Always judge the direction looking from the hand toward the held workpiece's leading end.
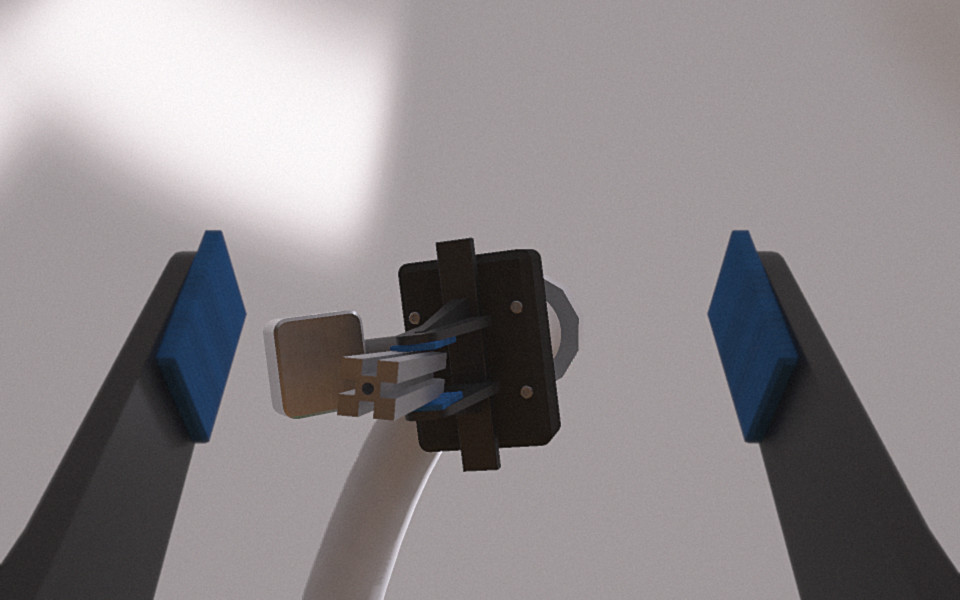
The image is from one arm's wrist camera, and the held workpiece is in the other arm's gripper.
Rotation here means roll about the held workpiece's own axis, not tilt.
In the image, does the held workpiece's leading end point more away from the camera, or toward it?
Toward
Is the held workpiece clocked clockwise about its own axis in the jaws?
No
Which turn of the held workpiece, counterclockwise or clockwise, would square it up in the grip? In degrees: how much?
11 deg clockwise
